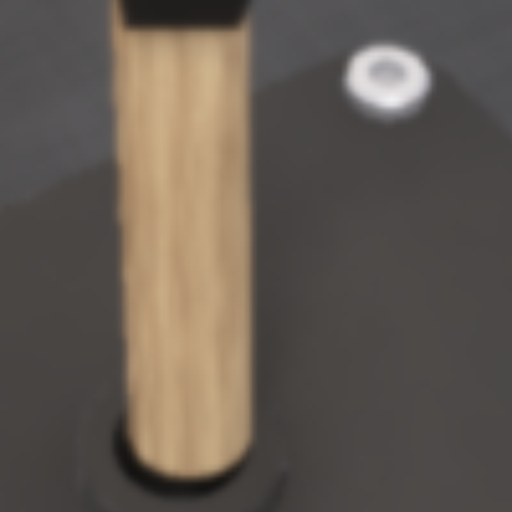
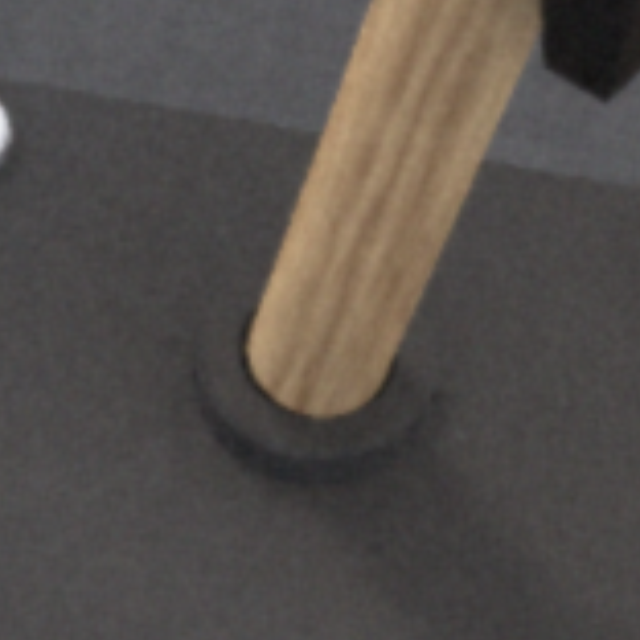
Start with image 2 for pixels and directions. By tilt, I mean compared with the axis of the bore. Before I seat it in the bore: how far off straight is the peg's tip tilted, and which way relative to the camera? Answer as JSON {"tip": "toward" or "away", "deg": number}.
{"tip": "away", "deg": 3}

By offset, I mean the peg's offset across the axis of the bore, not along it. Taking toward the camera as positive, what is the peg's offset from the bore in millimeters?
0.7 mm

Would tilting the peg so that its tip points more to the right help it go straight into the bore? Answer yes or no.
yes

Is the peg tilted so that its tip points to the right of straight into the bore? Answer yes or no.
no
